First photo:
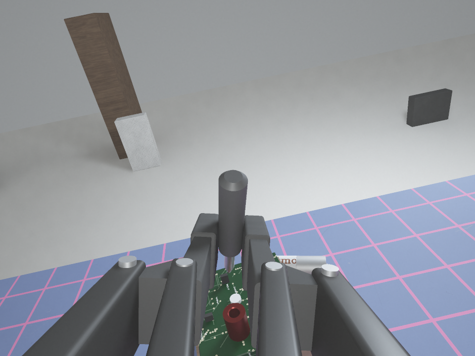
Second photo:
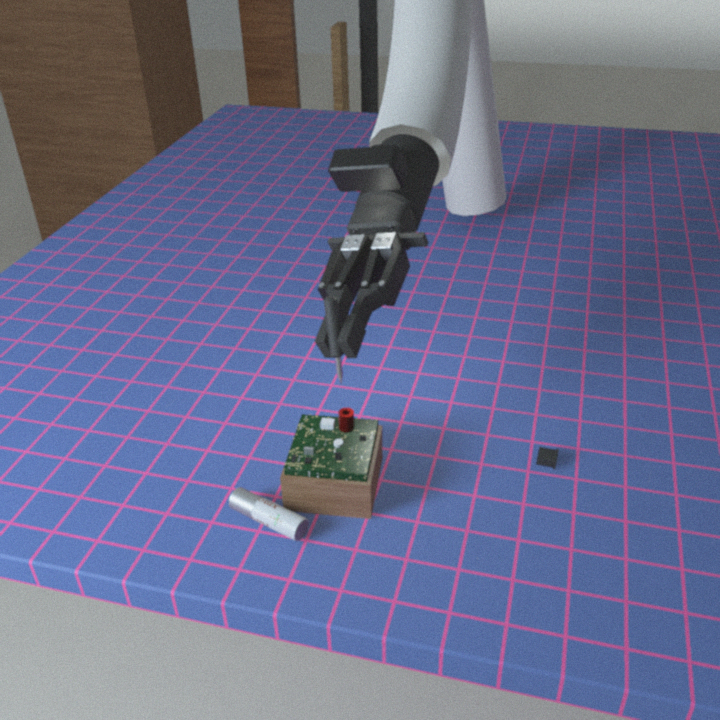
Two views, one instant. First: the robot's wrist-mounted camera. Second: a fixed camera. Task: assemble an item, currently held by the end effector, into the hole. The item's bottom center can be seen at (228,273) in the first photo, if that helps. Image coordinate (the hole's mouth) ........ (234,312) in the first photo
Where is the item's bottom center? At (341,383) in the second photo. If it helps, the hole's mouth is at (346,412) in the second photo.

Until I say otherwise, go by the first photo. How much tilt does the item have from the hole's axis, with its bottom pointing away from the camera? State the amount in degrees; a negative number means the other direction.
+18
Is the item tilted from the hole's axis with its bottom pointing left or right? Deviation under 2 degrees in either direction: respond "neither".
left
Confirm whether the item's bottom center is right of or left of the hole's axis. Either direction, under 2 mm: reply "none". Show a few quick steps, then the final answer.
Bottom at (228,273), hole at (234,312)
Gap along the axis ≈ 28.3 mm
Pushed straight in, it lands at (238,309)
Its miss has a component of 5.1 px right
Scale that way ≈ 1.84 px/mm
Offset = 5.1 / 1.84 = 2.8 mm
Answer: right
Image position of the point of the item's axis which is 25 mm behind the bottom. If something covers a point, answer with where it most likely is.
(230,245)
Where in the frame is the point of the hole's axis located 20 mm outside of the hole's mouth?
(226,287)
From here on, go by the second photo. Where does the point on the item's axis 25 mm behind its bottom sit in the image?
(337,352)
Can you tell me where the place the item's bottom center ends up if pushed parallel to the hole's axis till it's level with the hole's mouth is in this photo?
(342,412)
